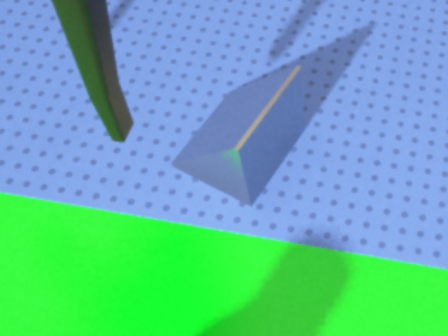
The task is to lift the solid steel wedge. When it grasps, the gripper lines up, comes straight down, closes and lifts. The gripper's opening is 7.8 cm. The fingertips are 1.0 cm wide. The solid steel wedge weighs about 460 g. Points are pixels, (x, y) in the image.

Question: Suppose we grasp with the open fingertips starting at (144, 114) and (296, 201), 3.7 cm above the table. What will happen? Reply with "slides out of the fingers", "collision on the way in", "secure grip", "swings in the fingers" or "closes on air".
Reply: swings in the fingers
